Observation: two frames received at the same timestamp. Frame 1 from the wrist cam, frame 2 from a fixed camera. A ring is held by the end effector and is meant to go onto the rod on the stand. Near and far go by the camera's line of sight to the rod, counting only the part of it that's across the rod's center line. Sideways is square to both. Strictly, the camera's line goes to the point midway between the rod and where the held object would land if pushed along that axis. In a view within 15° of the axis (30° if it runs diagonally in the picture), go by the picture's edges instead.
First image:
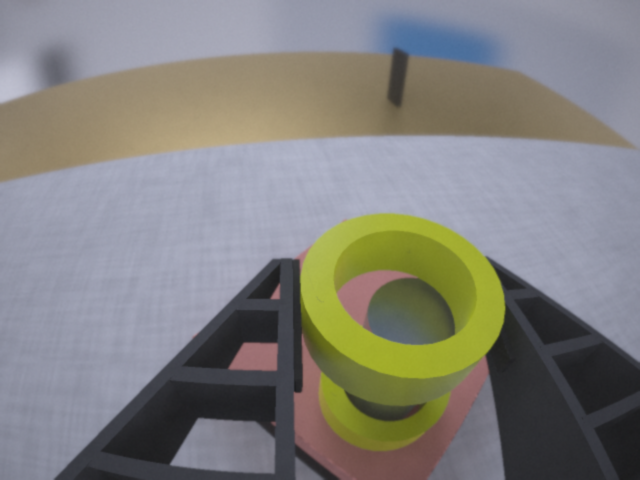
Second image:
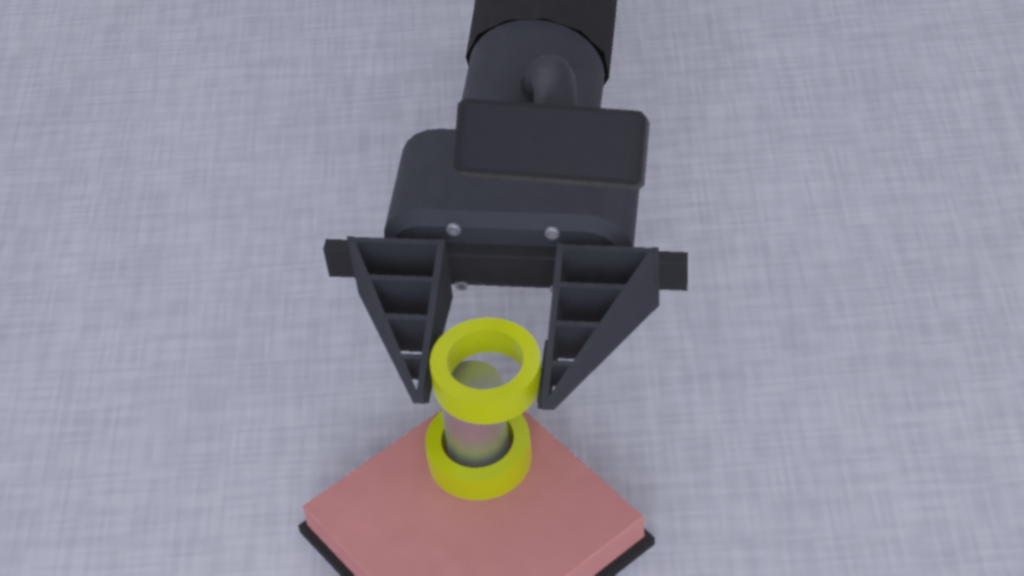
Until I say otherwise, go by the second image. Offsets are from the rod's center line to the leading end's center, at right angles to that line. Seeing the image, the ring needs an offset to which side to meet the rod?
The left
